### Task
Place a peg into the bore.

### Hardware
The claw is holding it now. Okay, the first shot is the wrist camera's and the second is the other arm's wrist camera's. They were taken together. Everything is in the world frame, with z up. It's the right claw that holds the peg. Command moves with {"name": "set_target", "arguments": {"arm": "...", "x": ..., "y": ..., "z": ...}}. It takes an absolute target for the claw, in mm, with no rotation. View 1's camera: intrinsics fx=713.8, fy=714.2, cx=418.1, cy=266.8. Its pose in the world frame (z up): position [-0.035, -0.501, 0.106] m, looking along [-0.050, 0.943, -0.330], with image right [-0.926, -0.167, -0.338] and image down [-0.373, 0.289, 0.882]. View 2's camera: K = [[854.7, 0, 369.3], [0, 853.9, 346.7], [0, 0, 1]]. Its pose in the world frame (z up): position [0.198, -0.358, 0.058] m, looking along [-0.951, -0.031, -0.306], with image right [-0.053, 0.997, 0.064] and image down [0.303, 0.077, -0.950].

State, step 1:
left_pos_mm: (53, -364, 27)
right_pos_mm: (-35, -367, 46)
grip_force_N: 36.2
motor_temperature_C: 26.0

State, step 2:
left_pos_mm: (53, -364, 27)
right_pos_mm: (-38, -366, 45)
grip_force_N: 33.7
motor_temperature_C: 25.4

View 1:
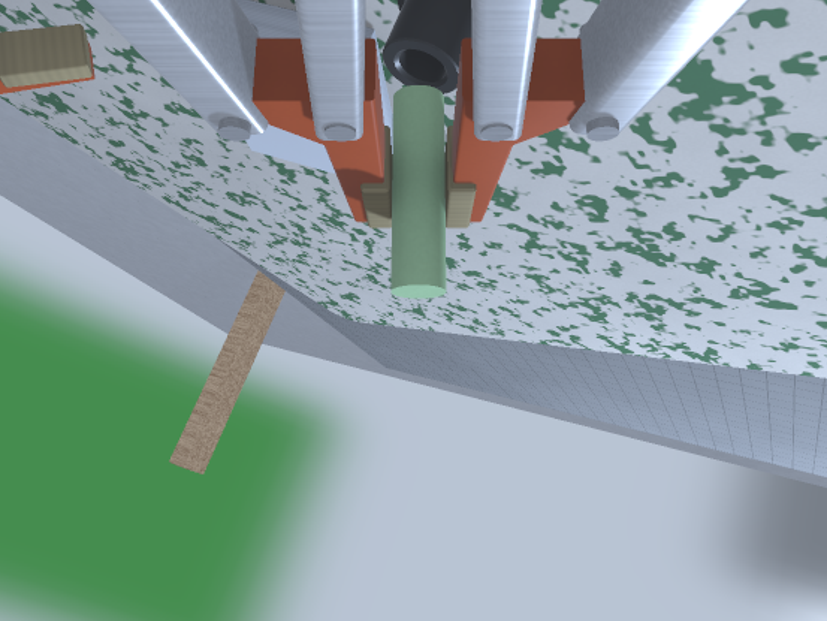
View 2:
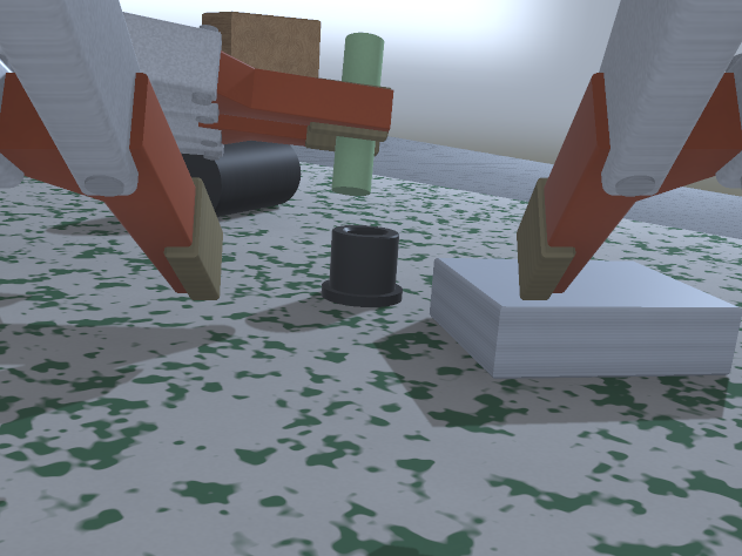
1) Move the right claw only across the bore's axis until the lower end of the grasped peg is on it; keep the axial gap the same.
{"name": "set_target", "arguments": {"arm": "right", "x": -36, "y": -361, "z": 45}}
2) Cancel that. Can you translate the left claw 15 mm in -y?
{"name": "set_target", "arguments": {"arm": "left", "x": 53, "y": -379, "z": 27}}
